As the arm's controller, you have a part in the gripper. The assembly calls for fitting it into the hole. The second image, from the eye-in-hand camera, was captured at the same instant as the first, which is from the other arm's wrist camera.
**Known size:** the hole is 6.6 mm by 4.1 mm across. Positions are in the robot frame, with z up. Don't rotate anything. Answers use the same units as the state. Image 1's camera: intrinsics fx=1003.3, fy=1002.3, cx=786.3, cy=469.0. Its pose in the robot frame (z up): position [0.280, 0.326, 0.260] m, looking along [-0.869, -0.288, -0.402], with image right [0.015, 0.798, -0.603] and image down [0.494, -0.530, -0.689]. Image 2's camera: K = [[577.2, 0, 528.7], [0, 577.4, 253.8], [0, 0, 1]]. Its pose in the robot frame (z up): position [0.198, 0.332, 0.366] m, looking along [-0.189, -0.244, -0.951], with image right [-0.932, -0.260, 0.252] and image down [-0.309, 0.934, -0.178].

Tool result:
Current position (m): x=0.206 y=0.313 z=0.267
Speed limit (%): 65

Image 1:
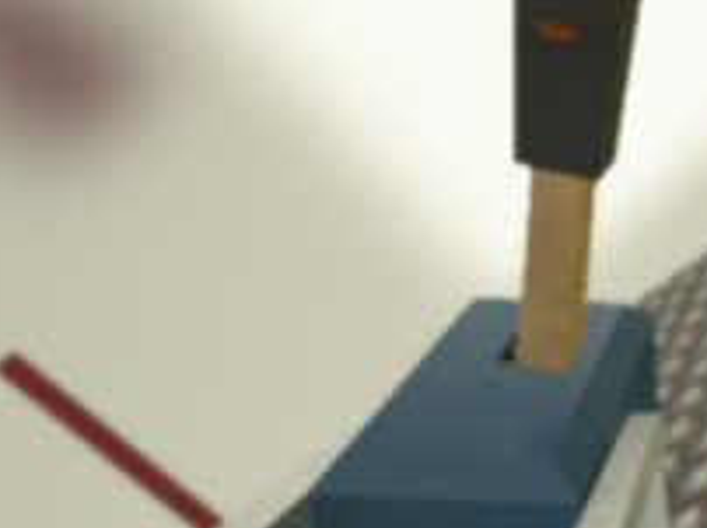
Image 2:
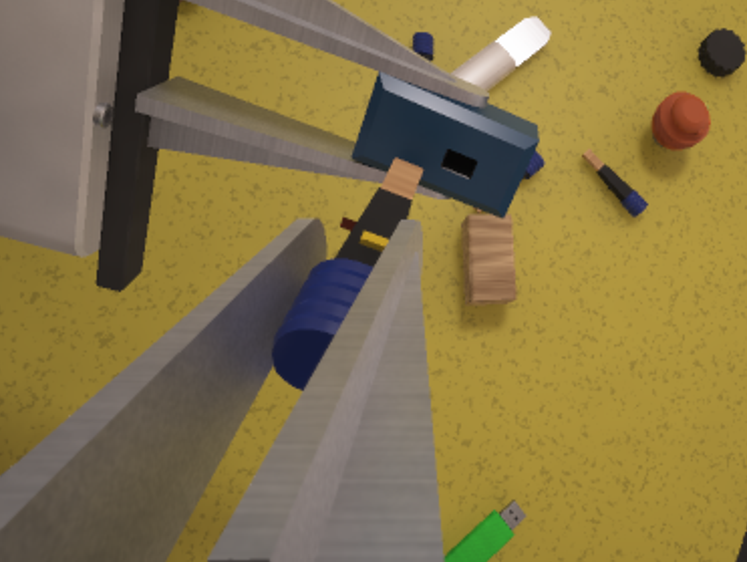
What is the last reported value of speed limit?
65%
